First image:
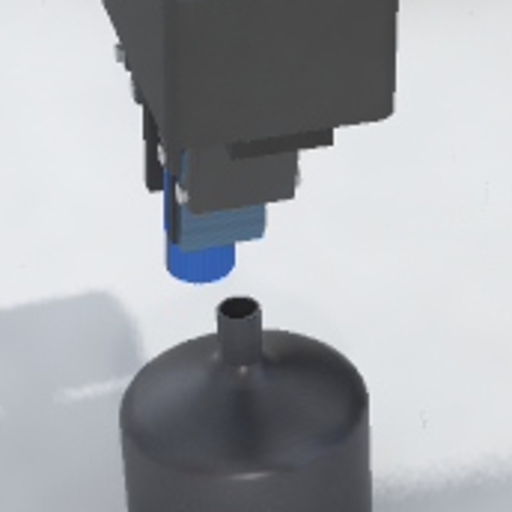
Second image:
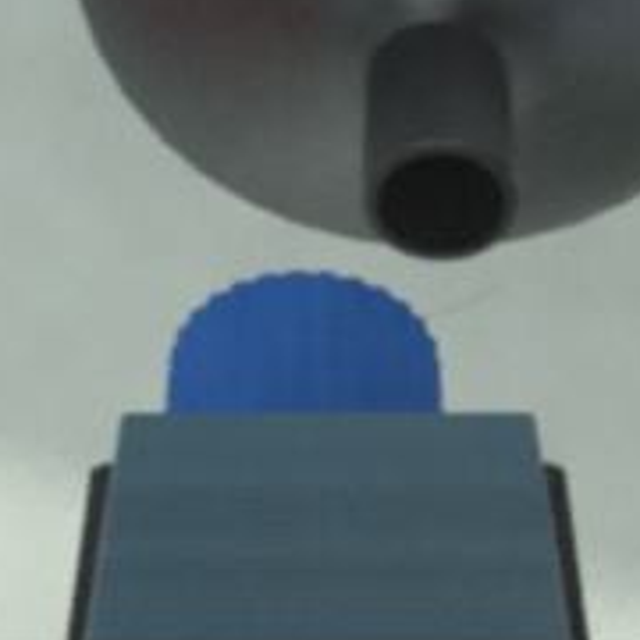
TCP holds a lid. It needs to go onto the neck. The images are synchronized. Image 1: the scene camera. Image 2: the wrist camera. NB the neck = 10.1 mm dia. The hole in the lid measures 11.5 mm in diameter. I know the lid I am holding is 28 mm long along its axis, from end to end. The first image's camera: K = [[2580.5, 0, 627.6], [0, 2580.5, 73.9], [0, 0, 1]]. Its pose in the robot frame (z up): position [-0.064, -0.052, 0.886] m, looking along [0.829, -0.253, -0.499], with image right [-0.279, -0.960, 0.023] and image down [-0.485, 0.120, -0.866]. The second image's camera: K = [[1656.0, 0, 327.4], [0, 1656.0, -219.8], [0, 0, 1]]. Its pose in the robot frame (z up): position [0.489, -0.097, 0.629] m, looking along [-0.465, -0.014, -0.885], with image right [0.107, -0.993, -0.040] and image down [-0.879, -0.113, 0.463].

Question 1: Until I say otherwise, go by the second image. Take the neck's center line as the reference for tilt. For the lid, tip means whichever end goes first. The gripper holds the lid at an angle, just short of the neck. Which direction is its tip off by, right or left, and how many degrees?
Left, 2 degrees

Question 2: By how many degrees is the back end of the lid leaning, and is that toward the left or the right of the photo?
2°, toward the right.

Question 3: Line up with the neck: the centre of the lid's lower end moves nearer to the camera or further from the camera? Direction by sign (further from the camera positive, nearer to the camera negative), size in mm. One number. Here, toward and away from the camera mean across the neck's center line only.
0

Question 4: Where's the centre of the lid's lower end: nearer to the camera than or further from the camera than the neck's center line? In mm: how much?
0 mm

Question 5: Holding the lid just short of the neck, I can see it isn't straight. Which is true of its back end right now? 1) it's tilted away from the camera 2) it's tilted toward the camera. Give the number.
1

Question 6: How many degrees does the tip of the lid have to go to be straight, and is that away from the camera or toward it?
3°, away from the camera

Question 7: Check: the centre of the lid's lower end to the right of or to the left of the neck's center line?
left
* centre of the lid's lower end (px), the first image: (199, 263)
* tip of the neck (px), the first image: (238, 308)
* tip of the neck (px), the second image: (440, 204)
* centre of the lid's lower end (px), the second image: (304, 365)
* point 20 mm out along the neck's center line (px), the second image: (448, 464)
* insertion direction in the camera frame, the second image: [0.04, -0.46, 0.89]
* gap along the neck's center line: 14 mm
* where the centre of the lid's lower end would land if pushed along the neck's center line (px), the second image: (316, 197)
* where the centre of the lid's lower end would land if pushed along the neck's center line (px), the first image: (203, 314)

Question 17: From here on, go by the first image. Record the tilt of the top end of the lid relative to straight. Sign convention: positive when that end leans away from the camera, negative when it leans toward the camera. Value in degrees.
-2°

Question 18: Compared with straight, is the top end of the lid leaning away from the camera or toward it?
Toward
